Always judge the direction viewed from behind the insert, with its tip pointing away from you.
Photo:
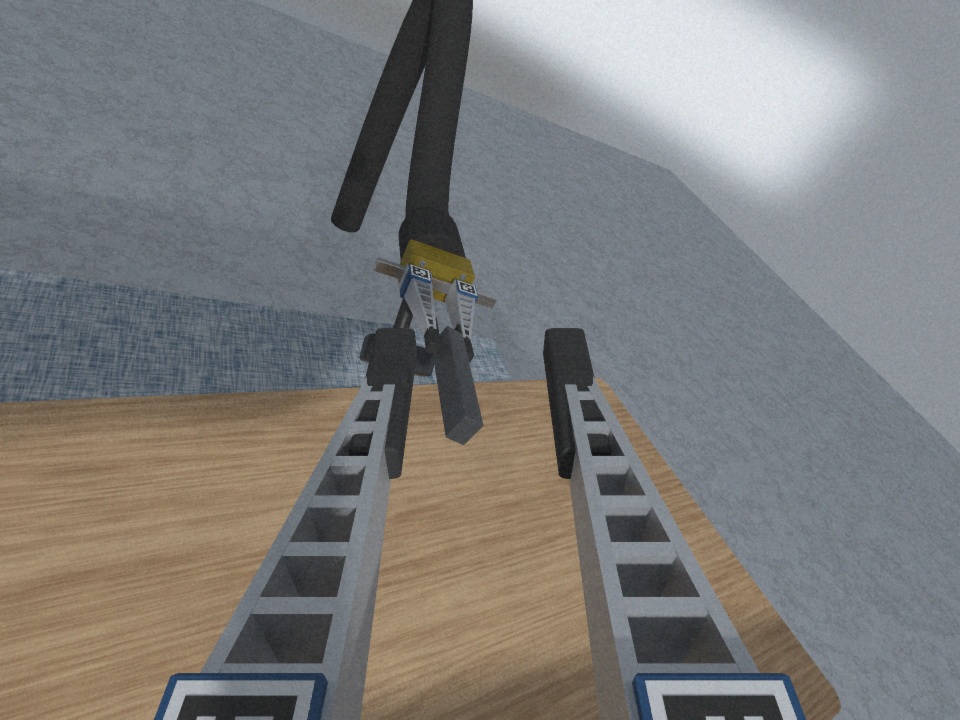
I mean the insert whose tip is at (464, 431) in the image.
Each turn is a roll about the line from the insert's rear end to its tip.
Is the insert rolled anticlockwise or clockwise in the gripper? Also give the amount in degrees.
14° anticlockwise
